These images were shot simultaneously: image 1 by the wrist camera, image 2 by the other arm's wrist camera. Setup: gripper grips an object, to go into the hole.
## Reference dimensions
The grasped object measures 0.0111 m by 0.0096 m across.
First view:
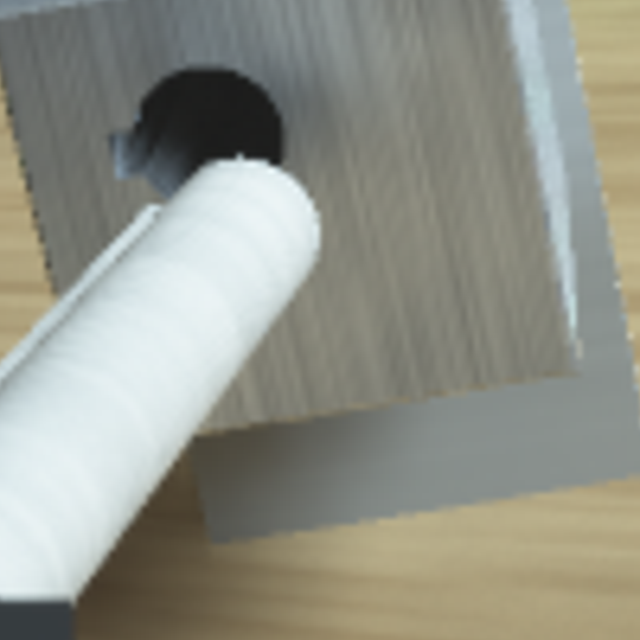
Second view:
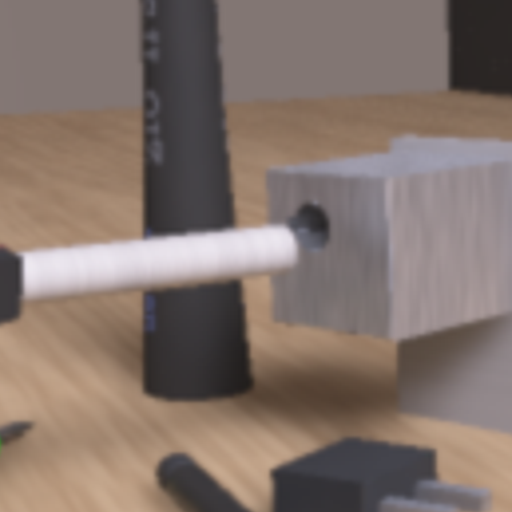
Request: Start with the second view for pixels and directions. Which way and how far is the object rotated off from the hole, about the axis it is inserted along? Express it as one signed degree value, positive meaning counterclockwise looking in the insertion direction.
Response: -10°
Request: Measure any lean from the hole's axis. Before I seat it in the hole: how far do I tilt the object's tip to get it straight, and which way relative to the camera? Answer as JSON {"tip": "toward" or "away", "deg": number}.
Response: {"tip": "away", "deg": 10}
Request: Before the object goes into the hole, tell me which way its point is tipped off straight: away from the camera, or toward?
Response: Toward
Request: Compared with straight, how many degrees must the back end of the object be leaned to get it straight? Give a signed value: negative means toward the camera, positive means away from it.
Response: -10°
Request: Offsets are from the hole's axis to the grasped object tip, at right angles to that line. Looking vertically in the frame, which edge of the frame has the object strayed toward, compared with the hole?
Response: The bottom edge
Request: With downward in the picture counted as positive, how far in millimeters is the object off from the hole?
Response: +3.4 mm
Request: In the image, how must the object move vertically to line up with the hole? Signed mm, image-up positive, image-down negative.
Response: +3.4 mm
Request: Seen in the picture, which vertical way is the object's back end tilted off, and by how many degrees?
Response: Up, 3°
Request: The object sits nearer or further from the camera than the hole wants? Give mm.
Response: Nearer, 2.5 mm.
